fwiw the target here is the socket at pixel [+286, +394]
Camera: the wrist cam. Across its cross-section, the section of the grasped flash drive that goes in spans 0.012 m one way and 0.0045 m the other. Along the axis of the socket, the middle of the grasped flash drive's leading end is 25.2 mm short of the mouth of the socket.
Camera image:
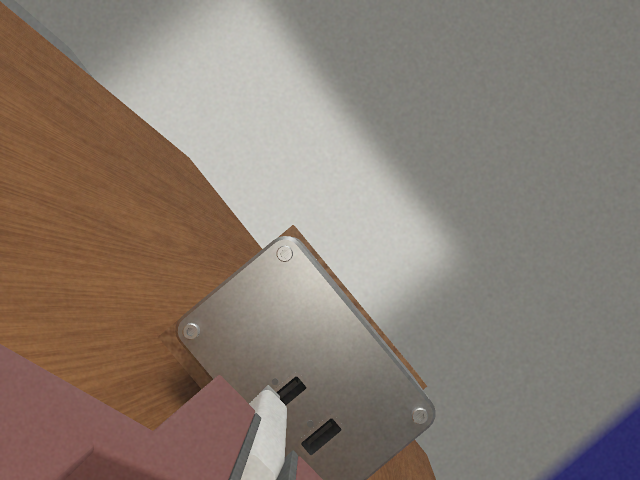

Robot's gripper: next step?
Swing the grasped flash drive's rear end 4 degrees to the far side, pivoting on its leading end. Twist it 5 degrees clockwise, as seen from its rear end. Move the grasped flash drive 6.8 mm right and 3.5 mm to the far side. Then push it straight in.
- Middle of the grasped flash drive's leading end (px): (257, 407)
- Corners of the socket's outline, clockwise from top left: (265, 401), (296, 375), (307, 387), (275, 414)
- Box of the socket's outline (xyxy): [265, 375, 307, 414]
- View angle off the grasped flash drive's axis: 17 degrees
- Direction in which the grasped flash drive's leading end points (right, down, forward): [-0.06, 0.05, 1.00]
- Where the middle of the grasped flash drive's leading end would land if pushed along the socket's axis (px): (267, 378)
